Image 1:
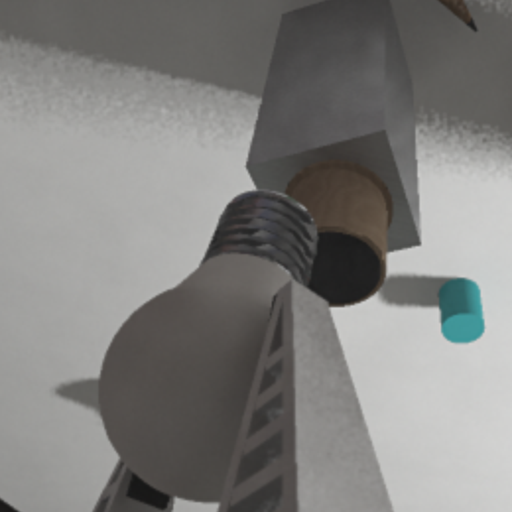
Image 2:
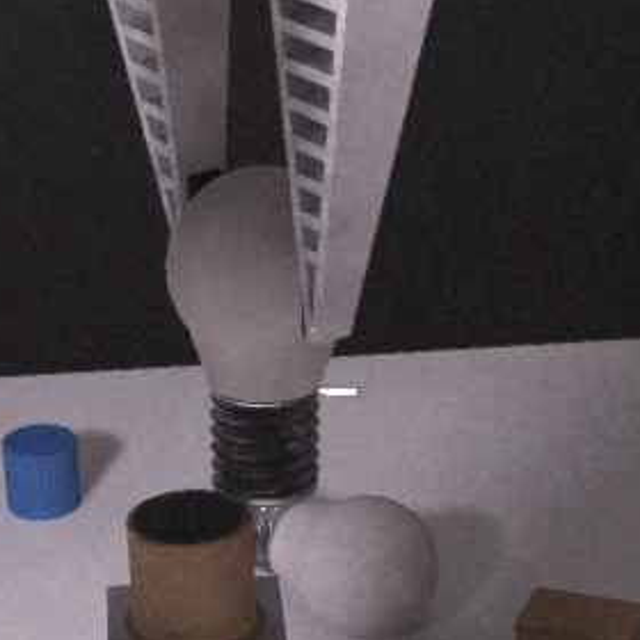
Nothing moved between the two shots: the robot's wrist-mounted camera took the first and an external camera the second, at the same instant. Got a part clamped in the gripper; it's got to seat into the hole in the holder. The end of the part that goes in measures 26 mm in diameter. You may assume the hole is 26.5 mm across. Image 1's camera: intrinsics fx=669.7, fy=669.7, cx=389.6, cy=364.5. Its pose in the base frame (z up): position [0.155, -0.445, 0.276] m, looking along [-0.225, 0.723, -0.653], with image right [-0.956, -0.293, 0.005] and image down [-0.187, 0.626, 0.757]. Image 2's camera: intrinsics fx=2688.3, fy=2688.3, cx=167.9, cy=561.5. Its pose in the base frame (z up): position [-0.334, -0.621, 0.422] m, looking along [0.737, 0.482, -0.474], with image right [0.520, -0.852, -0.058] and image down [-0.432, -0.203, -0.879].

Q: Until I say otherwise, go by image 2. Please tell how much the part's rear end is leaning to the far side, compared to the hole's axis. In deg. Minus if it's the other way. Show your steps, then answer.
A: If it were straight, the part would be seen about 63° from end-on
It's seen about 68° from end-on
Its rear end leans 68 - 63 = 5° to the far side, so its leading end points to the near side
Final answer: 5
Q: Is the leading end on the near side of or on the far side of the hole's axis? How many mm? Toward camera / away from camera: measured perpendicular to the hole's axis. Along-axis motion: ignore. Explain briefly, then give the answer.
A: Image 2: leading end at [265, 486], hole at [189, 517]
Image 1: leading end at [270, 229], hole at [333, 270]
Let g be the gap along the axis, d the offset away from image 2's camera, and s the offset to the right in image 2
s ≈ 18.2 mm
In image 2 it looks 6.0 mm out along the axis: 0.89 g + 0.46 d - 0.01 s = 6.0
In image 1 it looks -17.0 mm across the axis (right is positive): -0.93 d - 0.37 s = -17.0
Solving: g = 1.2 mm, d = 11.0 mm
Final answer: far side, 11.0 mm
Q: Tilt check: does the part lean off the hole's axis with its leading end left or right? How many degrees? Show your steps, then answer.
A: Leading end at [265, 486]
50 mm back along its center line: [264, 283]
If it were straight, that would be at [256, 290]
The difference has a component of 8.9 px right
At about 4.4 px/mm, that's 8.9 / 4.4 = 2.0 mm
Its rear end leans asin(2.0 / 50) = 2° that way, so its leading end points left
Final answer: left, 2°
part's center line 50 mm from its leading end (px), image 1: [222, 375]
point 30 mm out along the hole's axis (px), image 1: [327, 350]
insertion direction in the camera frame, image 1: [-0.01, -0.76, 0.65]
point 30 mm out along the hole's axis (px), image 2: [181, 399]
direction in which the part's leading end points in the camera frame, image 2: [0.02, 0.91, 0.40]
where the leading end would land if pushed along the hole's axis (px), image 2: [265, 491]
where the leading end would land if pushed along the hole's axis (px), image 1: [271, 226]
